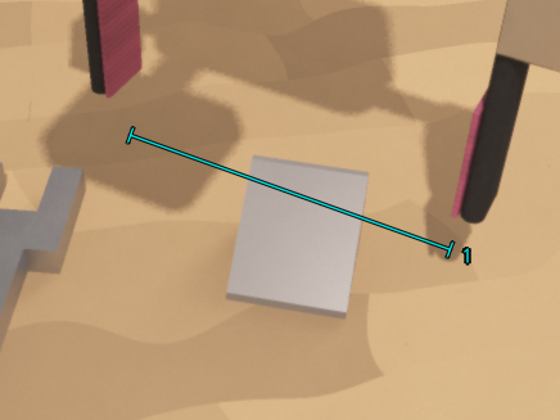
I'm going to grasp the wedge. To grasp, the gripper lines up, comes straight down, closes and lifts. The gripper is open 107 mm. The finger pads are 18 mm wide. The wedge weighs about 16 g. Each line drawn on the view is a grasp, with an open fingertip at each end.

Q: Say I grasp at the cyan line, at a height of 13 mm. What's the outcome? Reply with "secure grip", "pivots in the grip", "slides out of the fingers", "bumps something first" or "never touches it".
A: secure grip
